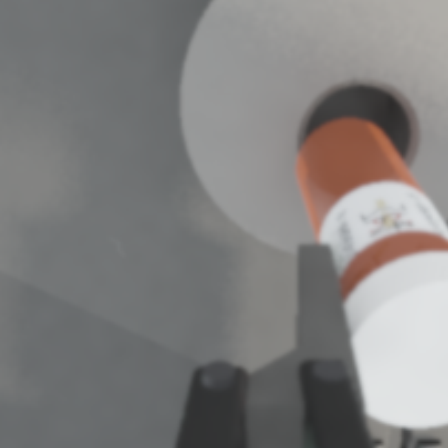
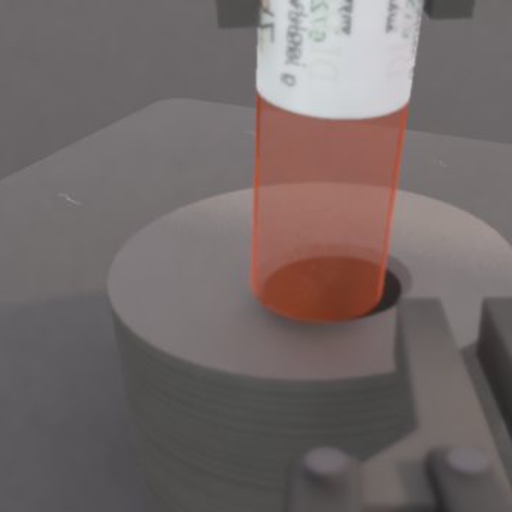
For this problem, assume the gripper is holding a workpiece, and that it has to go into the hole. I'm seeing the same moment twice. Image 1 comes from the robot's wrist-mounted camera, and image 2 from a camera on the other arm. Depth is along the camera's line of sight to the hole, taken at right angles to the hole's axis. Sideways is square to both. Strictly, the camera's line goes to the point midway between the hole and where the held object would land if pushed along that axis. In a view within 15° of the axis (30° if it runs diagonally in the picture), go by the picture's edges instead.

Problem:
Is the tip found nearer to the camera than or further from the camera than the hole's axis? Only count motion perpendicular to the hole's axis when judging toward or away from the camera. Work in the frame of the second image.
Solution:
nearer
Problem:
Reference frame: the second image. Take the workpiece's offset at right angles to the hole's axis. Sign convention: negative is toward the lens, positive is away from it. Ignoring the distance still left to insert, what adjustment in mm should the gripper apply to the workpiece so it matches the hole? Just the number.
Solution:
6.1
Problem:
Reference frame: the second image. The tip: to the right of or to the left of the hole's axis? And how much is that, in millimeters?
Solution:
left, 3.2 mm
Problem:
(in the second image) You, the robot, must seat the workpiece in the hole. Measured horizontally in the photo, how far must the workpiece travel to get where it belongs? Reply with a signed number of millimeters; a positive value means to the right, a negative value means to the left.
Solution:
+3.2 mm
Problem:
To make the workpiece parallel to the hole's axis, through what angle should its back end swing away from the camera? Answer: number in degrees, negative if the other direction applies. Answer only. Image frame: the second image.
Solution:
+3.6
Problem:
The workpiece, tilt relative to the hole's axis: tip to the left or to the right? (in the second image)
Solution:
left
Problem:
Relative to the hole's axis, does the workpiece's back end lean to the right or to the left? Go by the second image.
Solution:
right
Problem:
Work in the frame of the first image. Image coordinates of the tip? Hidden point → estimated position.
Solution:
[343, 164]
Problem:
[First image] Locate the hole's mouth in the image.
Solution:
[358, 141]
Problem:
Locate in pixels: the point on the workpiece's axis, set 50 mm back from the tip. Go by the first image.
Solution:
[389, 260]
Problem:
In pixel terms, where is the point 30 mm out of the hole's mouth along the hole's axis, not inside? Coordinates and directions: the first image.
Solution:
[376, 181]
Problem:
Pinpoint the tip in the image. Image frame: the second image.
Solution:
[316, 288]
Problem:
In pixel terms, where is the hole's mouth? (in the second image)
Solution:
[332, 279]
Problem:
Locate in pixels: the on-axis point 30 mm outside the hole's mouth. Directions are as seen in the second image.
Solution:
[331, 136]
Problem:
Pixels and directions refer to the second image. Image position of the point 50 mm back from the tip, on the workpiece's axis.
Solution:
[338, 30]
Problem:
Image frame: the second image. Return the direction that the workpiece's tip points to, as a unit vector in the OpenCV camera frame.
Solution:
[-0.05, 0.79, 0.61]
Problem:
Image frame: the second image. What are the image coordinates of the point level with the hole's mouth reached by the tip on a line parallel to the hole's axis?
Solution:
[316, 294]
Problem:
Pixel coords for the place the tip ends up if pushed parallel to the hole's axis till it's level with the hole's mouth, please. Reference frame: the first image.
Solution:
[343, 162]
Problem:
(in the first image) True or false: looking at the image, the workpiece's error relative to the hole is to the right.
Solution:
False
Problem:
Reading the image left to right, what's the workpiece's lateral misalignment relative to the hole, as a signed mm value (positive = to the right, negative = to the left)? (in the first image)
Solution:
-5.8 mm
